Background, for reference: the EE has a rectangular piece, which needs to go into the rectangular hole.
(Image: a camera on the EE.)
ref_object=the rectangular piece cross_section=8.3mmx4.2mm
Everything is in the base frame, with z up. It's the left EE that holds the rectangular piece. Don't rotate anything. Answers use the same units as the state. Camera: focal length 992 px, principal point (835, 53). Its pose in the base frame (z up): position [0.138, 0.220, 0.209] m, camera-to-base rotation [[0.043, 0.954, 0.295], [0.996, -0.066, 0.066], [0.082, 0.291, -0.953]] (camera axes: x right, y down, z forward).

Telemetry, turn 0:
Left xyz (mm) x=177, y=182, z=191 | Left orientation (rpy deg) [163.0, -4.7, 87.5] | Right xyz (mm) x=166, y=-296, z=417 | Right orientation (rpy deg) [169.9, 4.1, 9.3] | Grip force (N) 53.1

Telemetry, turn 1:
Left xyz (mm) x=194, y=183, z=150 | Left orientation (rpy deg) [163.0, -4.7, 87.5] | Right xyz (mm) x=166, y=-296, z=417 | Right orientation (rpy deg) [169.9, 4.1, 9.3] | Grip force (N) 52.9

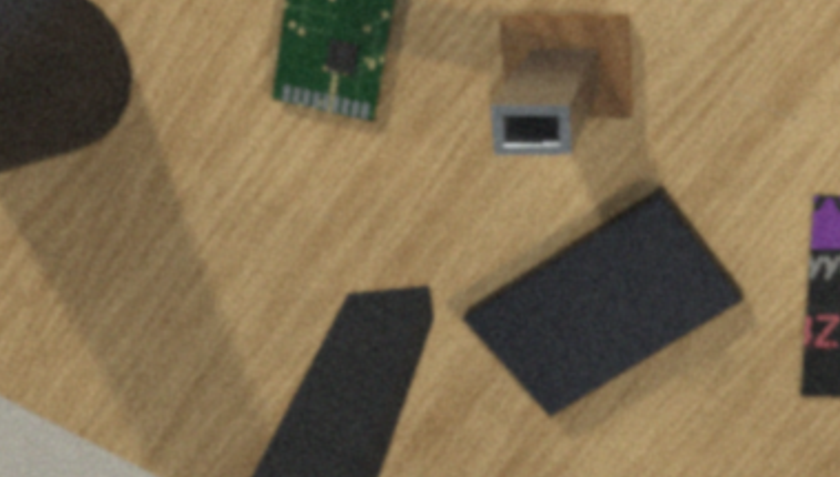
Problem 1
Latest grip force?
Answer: 52.9 N
